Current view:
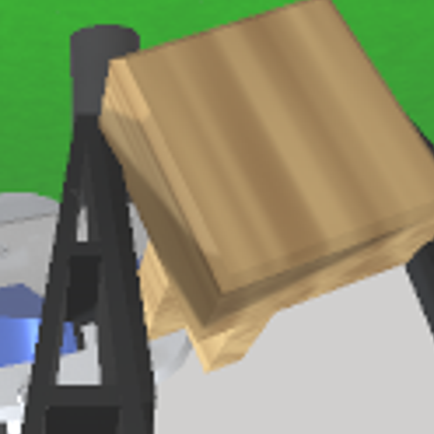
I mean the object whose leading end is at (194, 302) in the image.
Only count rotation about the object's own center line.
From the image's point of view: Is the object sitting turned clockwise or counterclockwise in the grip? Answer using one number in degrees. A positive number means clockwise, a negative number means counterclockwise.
-19
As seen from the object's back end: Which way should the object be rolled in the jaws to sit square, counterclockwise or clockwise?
clockwise
